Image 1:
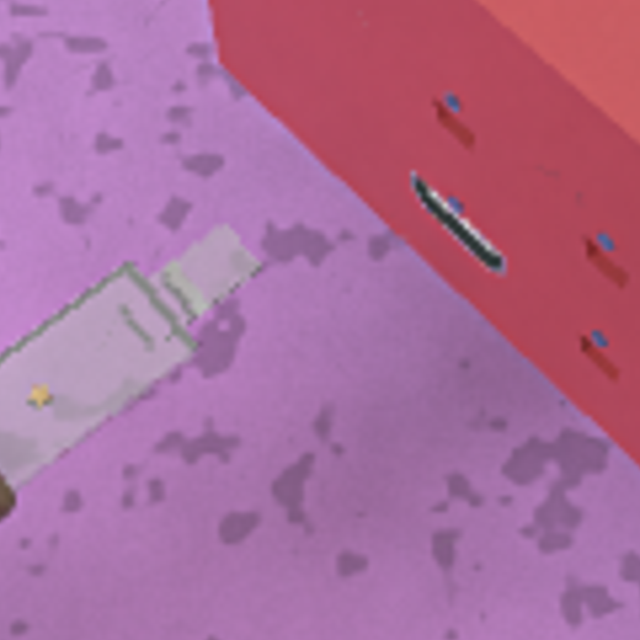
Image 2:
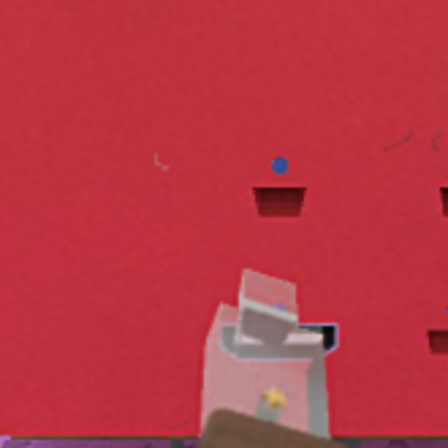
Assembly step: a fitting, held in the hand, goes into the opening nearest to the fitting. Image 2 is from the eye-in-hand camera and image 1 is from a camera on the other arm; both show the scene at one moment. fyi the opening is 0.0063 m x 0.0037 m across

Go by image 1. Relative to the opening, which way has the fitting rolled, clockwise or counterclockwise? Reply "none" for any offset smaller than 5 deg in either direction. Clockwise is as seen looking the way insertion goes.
clockwise
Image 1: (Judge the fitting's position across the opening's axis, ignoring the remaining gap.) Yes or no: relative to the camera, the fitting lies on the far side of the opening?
No
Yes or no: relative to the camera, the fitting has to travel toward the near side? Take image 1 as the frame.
No
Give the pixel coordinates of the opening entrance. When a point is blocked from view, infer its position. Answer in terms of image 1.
(454, 127)
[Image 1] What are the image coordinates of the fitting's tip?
(241, 249)
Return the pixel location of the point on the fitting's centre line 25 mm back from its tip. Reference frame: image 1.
(25, 410)
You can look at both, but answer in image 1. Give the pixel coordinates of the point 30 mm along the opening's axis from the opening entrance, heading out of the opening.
(220, 304)
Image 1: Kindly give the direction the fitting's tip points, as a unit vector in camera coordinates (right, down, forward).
[0.71, -0.54, 0.45]
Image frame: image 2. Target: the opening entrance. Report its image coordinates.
(279, 202)
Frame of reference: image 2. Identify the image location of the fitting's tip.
(264, 288)
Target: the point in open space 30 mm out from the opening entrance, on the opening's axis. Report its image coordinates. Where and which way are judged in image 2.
(281, 337)
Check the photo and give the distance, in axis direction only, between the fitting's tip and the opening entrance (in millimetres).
25.6 mm
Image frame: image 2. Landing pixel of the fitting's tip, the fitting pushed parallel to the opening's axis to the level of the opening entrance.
(264, 178)
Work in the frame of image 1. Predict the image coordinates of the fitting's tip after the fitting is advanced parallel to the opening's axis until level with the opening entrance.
(442, 99)
